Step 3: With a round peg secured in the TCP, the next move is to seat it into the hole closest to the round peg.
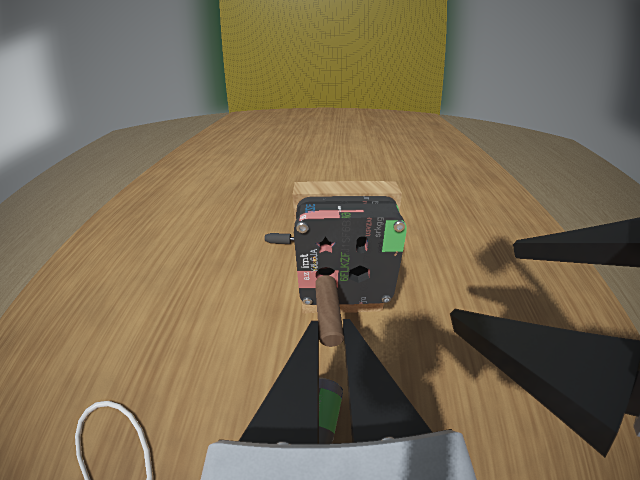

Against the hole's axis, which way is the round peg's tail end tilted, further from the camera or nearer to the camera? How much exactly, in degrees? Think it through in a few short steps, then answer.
If it were straight, the round peg would be seen about 44° from end-on
It's seen about 43° from end-on
Its tail end leans 44 - 43 = 1° nearer to the camera, so its tip points further from the camera
Answer: 1 degree nearer

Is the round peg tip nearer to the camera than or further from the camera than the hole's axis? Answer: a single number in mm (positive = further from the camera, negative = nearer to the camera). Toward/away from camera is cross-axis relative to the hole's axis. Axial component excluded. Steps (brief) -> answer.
Tip at [325, 281], hole at [325, 275]
Gap along the axis ≈ 5.3 mm
Pushed straight in, it lands at [325, 276]
Its miss has a component of 1.2 px further from the camera
Scale that way ≈ 1.1 px/mm
Offset = 1.2 / 1.1 = 1.1 mm
Answer: 1.1

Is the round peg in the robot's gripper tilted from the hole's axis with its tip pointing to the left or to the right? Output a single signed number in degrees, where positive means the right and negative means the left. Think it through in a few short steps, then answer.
Tip at [325, 281]
30 mm back along its center line: [329, 317]
If it were straight, that would be at [326, 317]
The difference has a component of 3.0 px to the right
At about 1.74 px/mm, that's 3.0 / 1.74 = 1.7 mm
Its tail end leans asin(1.7 / 30) = 3° that way, so its tip points to the left
Answer: -3

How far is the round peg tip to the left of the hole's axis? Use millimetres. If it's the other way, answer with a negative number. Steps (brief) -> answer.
Tip at [325, 281], hole at [325, 275]
Gap along the axis ≈ 5.3 mm
Pushed straight in, it lands at [325, 276]
Its miss has a component of 0.5 px to the left
Scale that way ≈ 1.51 px/mm
Offset = 0.5 / 1.51 = 0.3 mm
Answer: 0.3
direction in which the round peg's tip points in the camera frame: [-0.06, -0.57, 0.82]
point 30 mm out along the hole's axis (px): [326, 309]
